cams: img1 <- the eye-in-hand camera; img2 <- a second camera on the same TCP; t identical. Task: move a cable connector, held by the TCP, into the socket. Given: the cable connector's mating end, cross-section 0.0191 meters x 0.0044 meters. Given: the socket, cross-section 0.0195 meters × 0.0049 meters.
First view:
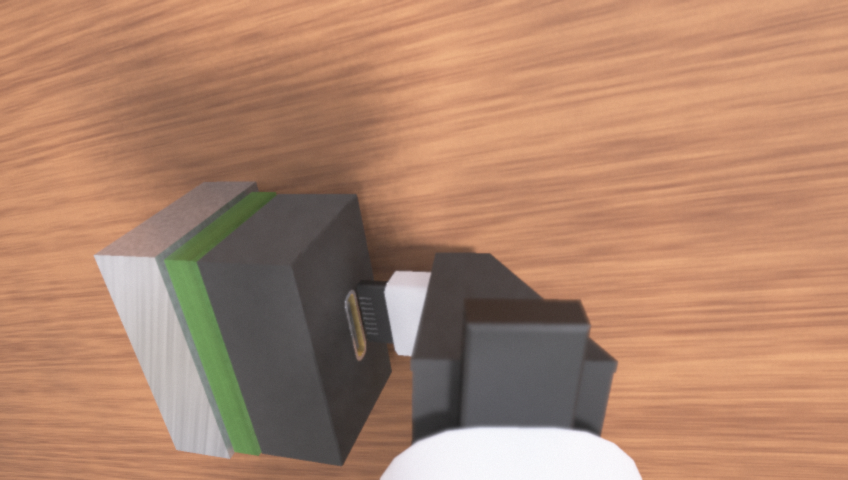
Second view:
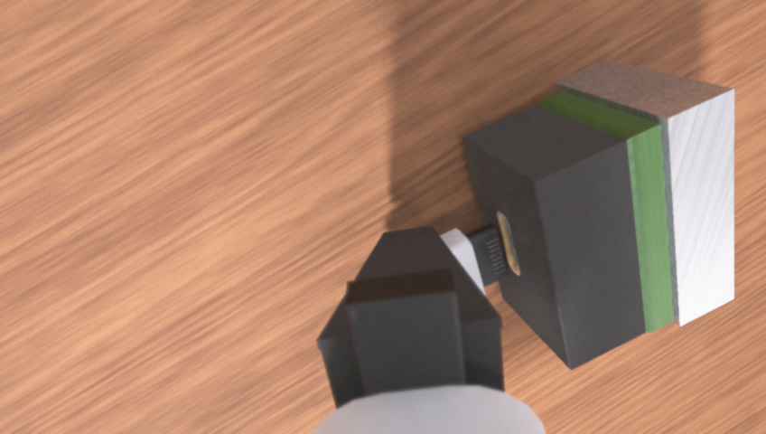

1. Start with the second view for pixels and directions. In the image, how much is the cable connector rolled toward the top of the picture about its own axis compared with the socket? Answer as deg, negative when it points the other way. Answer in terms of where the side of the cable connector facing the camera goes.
-1
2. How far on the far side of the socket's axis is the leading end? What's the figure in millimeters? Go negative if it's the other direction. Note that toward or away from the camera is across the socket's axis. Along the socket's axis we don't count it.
+4
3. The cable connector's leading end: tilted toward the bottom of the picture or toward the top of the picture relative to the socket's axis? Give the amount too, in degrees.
0°
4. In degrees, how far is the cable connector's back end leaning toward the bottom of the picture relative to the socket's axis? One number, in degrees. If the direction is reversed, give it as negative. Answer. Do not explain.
0
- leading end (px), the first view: [364, 311]
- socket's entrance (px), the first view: [355, 325]
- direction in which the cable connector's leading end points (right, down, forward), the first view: [-0.94, -0.02, 0.34]
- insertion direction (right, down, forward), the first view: [-0.94, -0.02, 0.33]
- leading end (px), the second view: [499, 249]
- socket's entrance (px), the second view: [508, 243]
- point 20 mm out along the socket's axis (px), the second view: [447, 272]
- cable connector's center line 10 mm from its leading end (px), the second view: [470, 263]
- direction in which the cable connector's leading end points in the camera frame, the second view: [0.90, -0.41, 0.13]
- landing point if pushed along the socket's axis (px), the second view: [505, 247]
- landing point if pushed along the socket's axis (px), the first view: [358, 310]
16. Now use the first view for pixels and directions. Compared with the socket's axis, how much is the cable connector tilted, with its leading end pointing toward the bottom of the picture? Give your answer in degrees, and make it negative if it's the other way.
0
